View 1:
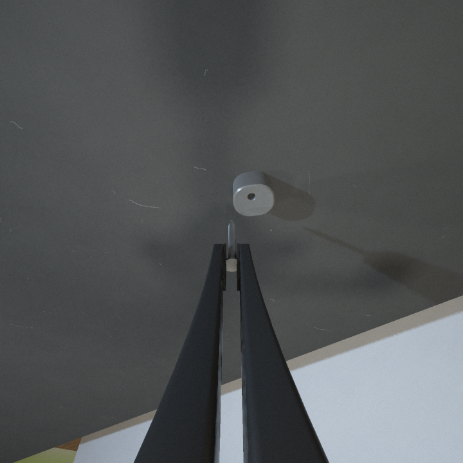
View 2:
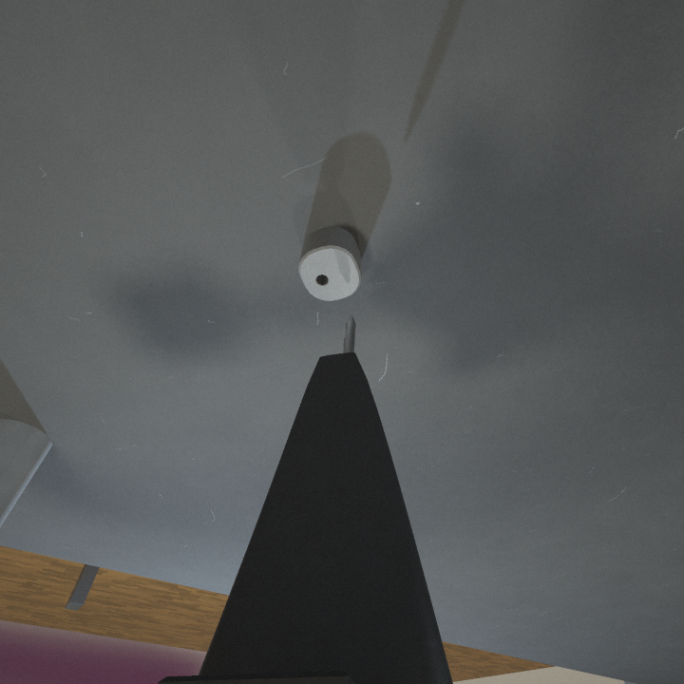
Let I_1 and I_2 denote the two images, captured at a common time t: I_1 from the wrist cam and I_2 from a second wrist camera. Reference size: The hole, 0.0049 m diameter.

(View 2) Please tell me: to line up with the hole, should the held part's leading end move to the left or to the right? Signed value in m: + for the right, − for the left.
-0.013

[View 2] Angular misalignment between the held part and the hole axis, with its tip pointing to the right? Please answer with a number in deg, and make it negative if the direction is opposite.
3

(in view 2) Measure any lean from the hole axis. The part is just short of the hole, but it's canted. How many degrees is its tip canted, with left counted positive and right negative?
-3°

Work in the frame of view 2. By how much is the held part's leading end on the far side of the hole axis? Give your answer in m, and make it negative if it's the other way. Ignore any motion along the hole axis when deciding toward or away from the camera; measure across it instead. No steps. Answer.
0.009

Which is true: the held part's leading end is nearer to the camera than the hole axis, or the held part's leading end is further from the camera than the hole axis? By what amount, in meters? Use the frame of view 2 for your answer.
further, 0.009 m
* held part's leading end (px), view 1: (231, 219)
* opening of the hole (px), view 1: (251, 196)
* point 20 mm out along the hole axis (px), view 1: (253, 217)
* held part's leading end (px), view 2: (351, 315)
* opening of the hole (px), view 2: (322, 280)
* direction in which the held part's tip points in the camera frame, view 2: [0.07, -0.68, 0.73]
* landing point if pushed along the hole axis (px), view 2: (351, 300)
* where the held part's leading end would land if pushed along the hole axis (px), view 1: (231, 210)
